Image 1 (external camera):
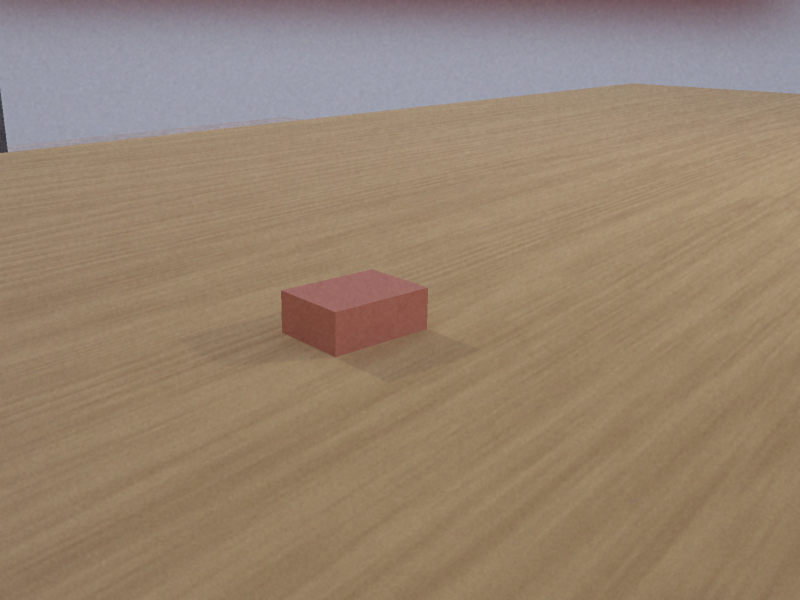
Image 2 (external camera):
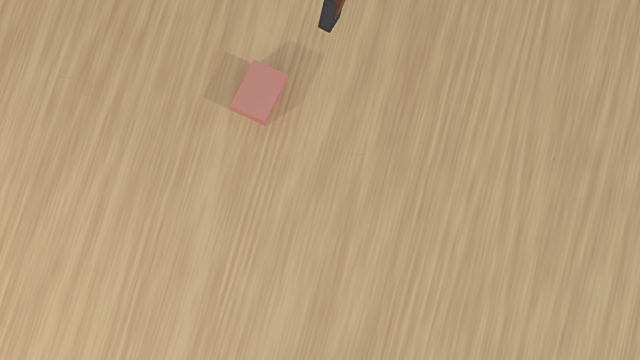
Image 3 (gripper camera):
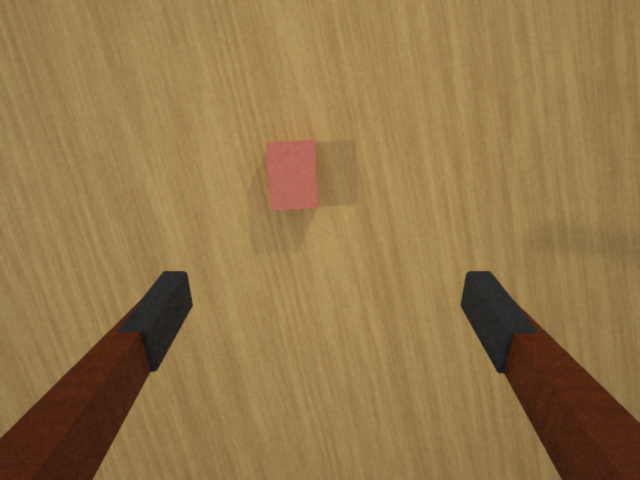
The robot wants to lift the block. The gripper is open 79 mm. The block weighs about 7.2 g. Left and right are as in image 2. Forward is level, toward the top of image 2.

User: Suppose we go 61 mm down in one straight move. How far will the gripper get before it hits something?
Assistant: All the way
